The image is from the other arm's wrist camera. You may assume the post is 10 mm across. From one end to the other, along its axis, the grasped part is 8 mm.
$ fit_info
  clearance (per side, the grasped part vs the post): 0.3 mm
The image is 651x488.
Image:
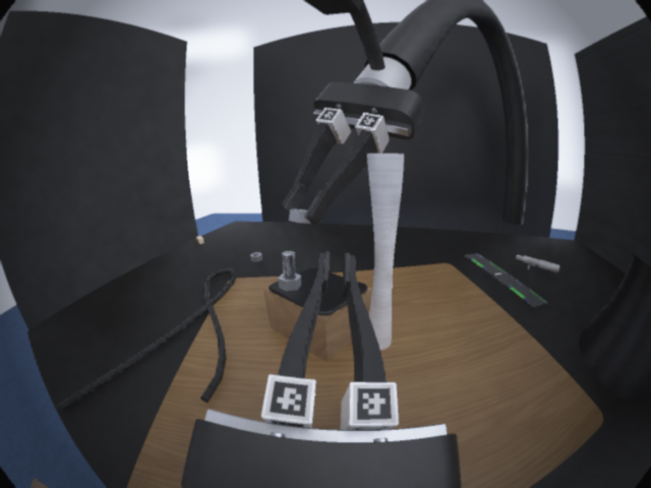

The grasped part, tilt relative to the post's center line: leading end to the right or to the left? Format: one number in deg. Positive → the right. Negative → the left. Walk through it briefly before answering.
Leading end at [300, 221]
10 mm back along its center line: [302, 208]
If it were straight, that would be at [300, 208]
The difference has a component of 1.8 px to the right
At about 1.34 px/mm, that's 1.8 / 1.34 = 1.3 mm
Its tail end leans asin(1.3 / 10) = 7° that way, so its leading end points to the left
Answer: -7
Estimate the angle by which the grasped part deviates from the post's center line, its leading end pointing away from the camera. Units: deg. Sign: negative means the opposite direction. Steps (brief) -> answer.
If it were straight, the grasped part would be seen about 79° from end-on
It's seen about 83° from end-on
Its tail end leans 83 - 79 = 4° further from the camera, so its leading end points nearer to the camera
Answer: -4
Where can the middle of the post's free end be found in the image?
[288, 252]
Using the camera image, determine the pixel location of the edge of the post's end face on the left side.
[282, 253]
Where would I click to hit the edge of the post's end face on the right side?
[294, 252]
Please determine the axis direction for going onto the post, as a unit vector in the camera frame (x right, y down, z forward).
[-0.01, 0.96, 0.28]
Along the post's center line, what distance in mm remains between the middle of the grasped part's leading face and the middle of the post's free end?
23.9 mm
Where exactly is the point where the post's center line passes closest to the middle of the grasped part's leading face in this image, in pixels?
[287, 222]
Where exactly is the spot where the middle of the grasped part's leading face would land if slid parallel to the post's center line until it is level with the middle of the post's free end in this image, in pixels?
[301, 251]
